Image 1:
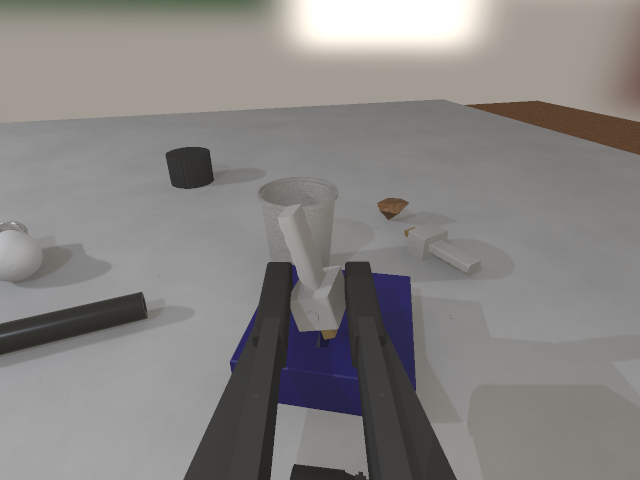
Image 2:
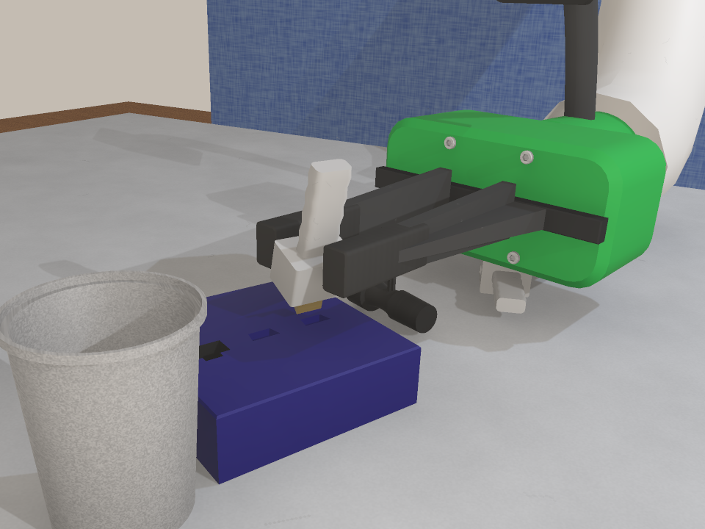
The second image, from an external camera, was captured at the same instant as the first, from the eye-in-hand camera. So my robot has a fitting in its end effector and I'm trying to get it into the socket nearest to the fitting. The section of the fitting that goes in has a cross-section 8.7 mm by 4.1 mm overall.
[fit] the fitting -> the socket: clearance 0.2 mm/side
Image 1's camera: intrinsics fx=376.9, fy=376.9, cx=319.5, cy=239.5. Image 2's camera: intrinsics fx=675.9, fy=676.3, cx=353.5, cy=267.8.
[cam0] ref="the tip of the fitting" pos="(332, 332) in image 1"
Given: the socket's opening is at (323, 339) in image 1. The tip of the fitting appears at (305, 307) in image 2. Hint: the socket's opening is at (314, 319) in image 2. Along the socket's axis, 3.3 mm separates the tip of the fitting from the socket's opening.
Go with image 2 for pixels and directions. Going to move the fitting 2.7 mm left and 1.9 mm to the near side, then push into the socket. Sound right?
Not yet. That move goes the wrong way. Tilt the fitting's top 7° left and 16° to the far side, pivoting on its tip. Twist it 5° counterclockwise, as seen from its top. Shift the fitting 2.7 mm right and 1.9 mm to the near side. Then push it straight in.
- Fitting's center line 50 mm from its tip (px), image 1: (290, 213)
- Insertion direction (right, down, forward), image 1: [0.00, 0.87, 0.49]
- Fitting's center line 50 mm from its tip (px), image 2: (330, 169)
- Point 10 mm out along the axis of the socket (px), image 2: (314, 290)
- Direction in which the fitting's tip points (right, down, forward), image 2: [-0.18, 0.78, 0.60]
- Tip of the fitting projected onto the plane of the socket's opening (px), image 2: (305, 316)
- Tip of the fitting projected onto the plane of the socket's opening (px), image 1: (332, 338)
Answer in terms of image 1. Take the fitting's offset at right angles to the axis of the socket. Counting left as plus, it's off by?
-3.2 mm
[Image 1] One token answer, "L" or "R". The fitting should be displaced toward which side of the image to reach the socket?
L
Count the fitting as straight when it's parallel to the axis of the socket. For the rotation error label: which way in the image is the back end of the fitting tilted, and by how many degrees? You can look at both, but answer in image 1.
Left, 17°
